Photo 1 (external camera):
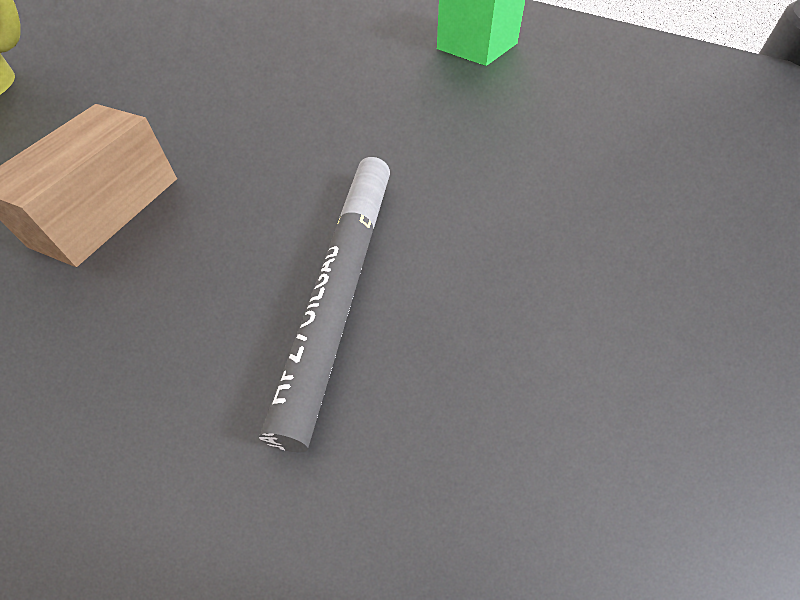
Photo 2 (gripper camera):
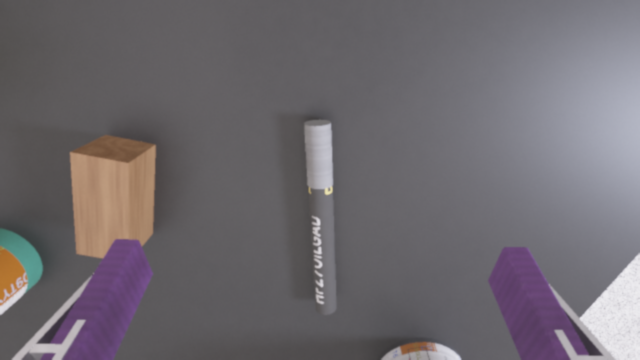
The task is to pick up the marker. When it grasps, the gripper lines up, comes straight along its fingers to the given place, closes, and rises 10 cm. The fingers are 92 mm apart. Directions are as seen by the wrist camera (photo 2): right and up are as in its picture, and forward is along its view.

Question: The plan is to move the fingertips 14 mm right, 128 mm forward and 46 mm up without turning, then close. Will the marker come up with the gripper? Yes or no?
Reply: Yes

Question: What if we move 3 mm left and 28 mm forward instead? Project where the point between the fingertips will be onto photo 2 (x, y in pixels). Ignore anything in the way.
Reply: (310, 242)

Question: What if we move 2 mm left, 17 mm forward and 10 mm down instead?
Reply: (314, 280)
